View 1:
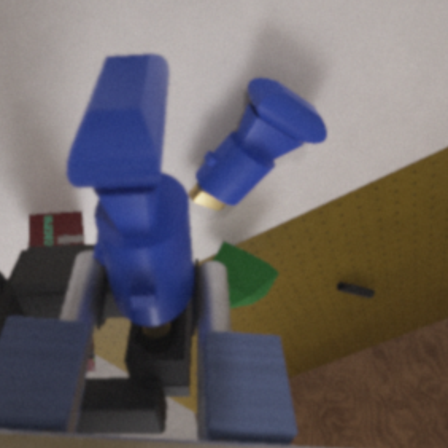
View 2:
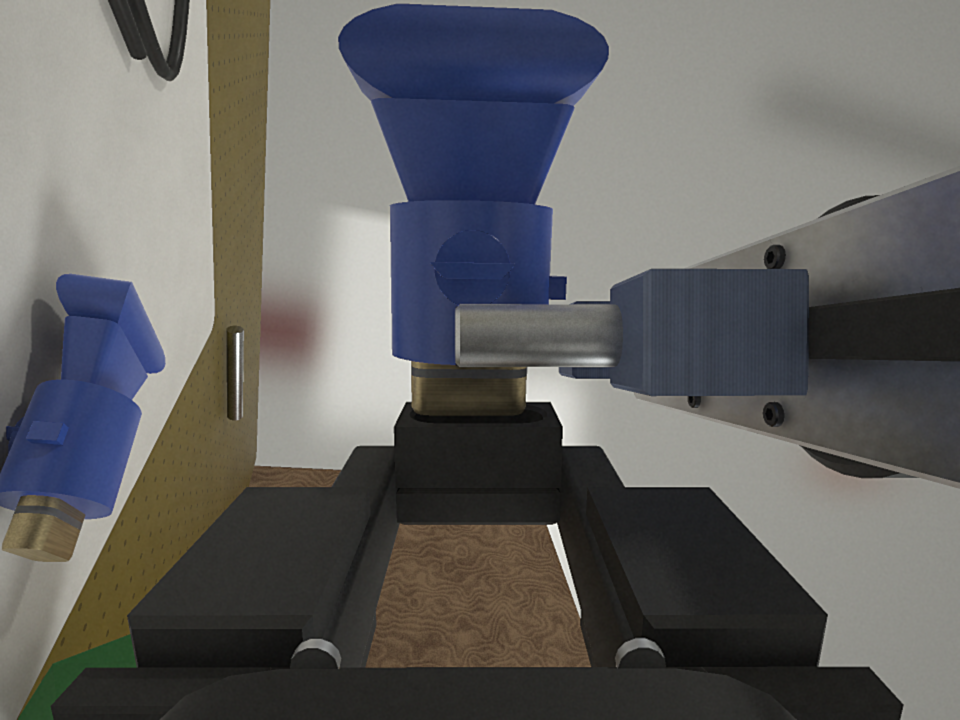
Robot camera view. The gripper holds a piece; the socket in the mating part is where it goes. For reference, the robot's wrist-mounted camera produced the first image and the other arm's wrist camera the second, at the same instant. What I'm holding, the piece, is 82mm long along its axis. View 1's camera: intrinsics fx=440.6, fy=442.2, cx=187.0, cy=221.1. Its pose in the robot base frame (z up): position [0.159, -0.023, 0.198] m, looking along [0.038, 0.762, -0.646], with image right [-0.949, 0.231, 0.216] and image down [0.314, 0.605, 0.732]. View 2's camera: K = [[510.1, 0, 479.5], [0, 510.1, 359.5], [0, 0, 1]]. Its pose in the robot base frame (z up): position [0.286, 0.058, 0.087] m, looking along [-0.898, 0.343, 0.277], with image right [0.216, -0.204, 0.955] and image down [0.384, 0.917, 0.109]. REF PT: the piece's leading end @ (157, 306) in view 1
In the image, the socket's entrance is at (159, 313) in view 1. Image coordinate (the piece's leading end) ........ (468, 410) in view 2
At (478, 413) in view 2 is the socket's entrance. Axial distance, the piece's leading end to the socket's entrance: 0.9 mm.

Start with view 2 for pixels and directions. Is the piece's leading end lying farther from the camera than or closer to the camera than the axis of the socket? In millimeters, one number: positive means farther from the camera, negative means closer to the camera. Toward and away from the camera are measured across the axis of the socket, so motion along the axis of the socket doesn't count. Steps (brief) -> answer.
View 2: tip at (468, 410), socket at (478, 413)
View 1: tip at (157, 306), socket at (159, 313)
Let g be the gap along the axis, d the offset away from view 2's camera, and s the offset to the right in view 2
s ≈ -2.3 mm
In view 2 it looks 0.7 mm out along the axis: 0.95 g + 0.31 d = 0.7
In view 1 it looks 0.0 mm across the axis (right is positive): 0.97 d - 0.23 s = 0.0
Solving: g = 0.9 mm, d = -0.5 mm
Final answer: -0.5

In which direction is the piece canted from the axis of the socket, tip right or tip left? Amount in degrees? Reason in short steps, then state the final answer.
Tip at (468, 410)
50 mm back along its center line: (471, 185)
If it were straight, that would be at (467, 184)
The difference has a component of 4.0 px right
At about 4.68 px/mm, that's 4.0 / 4.68 = 0.9 mm
Its tail end leans asin(0.9 / 50) = 1° that way, so its tip points left
Final answer: 1° left

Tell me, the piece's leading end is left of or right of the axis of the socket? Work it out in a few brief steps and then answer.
Tip at (468, 410), socket at (478, 413)
Gap along the axis ≈ 0.9 mm
Pushed straight in, it lands at (468, 413)
Its miss has a component of 9.6 px left
Scale that way ≈ 4.28 px/mm
Offset = 9.6 / 4.28 = 2.2 mm
Final answer: left

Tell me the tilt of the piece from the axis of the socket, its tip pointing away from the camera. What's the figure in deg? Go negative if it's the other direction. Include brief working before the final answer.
If it were straight, the piece would be seen about 73° from end-on
It's seen about 74° from end-on
Its tail end leans 74 - 73 = 1° farther from the camera, so its tip points closer to the camera
Final answer: -1
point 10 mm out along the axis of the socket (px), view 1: (155, 294)
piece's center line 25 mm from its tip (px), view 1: (150, 256)
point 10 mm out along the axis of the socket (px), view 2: (478, 371)
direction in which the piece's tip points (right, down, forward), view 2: [-0.02, 0.98, 0.18]
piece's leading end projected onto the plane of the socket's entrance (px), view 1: (158, 308)

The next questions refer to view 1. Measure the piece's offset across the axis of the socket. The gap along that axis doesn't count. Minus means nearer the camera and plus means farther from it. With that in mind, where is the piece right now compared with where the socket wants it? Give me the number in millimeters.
+2.3 mm

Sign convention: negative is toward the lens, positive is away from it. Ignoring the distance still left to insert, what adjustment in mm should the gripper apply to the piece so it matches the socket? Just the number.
-2.3
